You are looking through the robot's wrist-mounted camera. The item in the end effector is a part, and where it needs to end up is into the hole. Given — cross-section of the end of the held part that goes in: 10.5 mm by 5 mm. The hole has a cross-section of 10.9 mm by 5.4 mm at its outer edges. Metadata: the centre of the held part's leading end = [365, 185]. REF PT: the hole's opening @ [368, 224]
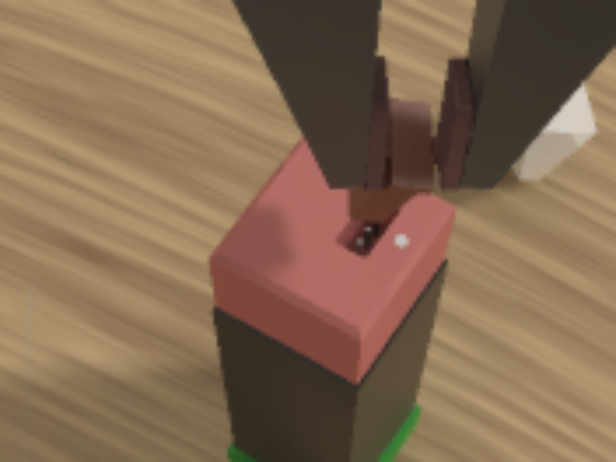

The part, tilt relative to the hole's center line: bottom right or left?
left
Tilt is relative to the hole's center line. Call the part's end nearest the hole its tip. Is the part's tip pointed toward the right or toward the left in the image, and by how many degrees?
Toward the left, 17.2°
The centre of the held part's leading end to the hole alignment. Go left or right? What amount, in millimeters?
right, 1.0 mm
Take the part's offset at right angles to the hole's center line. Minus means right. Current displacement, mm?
1.0 mm
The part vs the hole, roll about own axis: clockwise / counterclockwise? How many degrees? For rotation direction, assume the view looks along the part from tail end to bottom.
counterclockwise, 34.4°
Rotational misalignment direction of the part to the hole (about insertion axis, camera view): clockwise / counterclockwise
counterclockwise
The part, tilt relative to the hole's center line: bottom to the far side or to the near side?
far side
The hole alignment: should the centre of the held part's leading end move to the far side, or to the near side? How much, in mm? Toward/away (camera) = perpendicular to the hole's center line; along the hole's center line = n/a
far side, 1.8 mm
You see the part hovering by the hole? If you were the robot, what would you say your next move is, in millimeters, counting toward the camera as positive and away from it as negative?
-1.8 mm
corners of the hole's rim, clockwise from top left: [371, 190], [403, 207], [365, 259], [333, 242]
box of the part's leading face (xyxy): [346, 149, 383, 223]
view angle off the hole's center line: 30.6°
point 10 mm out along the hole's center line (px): [372, 189]
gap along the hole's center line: 13.6 mm
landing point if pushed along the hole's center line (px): [361, 234]
